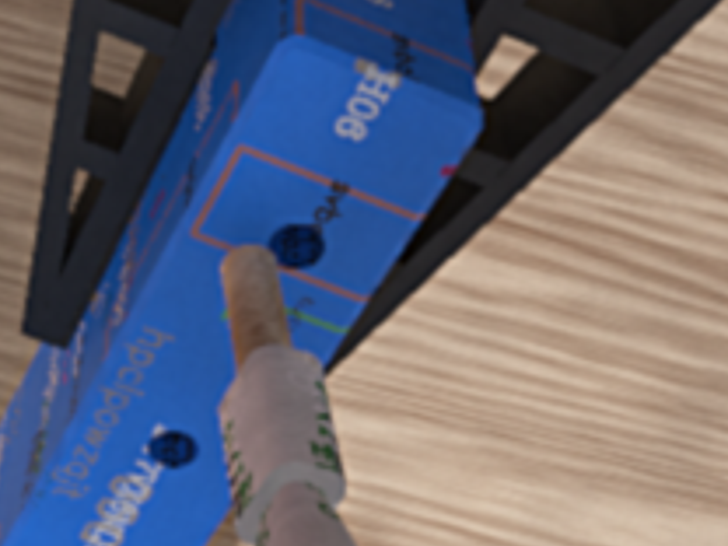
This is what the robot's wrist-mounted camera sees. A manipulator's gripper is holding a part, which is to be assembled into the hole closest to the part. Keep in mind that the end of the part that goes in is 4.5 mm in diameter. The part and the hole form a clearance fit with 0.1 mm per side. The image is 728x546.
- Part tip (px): (248, 265)
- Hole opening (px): (296, 247)
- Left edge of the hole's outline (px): (267, 247)
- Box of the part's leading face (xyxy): [220, 243, 275, 288]
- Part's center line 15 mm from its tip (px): (269, 384)
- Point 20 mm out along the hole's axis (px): (296, 402)
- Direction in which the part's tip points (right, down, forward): [-0.02, -0.67, 0.74]
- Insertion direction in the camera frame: [0.10, -0.66, 0.75]
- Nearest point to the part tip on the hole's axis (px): (296, 269)
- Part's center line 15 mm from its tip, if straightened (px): (244, 382)
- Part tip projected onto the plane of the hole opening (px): (249, 243)

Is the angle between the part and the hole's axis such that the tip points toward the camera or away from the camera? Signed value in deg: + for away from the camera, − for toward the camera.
-1

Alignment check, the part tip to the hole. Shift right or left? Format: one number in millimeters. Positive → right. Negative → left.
4

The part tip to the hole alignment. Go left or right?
Right

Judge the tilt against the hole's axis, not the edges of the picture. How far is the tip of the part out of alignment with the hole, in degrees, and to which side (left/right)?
7 degrees, left

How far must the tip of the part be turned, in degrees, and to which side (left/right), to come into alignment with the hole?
7 degrees, right

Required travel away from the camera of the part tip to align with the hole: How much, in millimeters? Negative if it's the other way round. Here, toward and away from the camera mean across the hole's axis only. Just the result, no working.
0
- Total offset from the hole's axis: 4 mm
